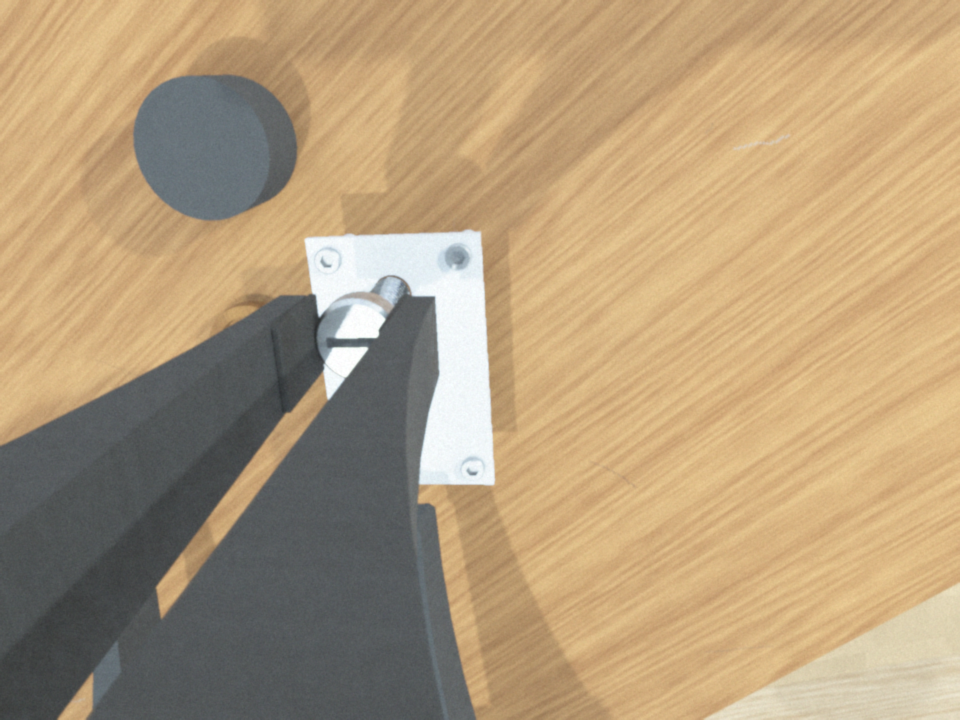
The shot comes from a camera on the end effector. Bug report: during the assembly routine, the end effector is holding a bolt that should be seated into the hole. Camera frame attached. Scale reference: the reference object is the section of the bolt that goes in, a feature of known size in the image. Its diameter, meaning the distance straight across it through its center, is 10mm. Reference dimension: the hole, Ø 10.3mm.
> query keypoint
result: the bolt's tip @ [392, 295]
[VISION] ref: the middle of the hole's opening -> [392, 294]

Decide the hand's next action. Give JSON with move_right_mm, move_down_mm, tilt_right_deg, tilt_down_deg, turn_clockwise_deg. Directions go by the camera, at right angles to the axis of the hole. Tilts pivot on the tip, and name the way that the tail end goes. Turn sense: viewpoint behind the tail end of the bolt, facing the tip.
{"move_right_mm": -0.1, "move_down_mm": 0.1, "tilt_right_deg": 0, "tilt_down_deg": 0, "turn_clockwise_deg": 0}

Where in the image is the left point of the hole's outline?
[372, 293]

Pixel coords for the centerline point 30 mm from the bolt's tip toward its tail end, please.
[362, 334]

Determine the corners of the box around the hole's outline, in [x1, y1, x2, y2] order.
[372, 274, 412, 313]

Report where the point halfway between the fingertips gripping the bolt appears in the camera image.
[363, 332]

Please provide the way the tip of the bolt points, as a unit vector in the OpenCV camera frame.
[0.10, -0.37, 0.93]

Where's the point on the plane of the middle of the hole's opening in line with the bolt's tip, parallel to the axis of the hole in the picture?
[392, 293]
